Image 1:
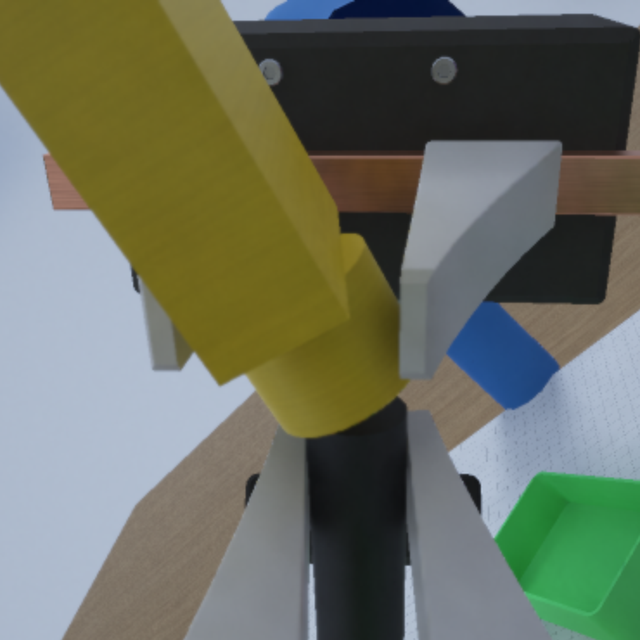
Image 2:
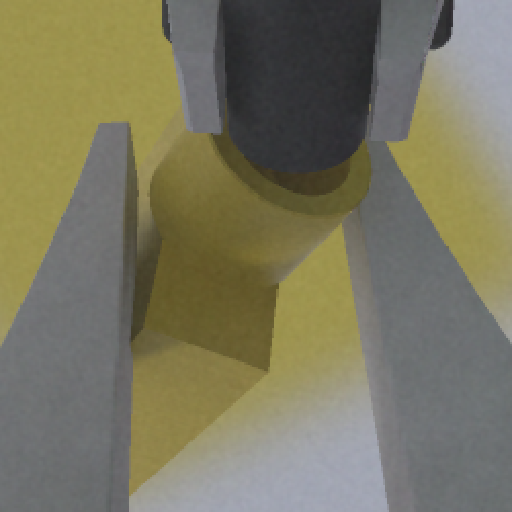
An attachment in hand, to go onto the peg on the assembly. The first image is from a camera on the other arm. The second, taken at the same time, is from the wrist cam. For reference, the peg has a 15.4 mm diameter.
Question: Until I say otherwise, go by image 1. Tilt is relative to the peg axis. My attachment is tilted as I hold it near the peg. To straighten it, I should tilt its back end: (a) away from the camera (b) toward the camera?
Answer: a
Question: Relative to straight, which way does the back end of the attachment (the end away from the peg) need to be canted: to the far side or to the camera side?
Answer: Far side
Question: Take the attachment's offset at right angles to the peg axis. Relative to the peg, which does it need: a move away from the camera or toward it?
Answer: away
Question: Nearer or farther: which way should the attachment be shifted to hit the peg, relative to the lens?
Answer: Farther
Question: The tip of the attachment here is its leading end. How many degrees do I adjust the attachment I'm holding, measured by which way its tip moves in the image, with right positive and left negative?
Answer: -28°
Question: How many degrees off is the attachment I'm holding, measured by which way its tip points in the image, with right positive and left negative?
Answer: 28°
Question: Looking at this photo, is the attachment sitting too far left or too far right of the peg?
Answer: It's sitting too far left.
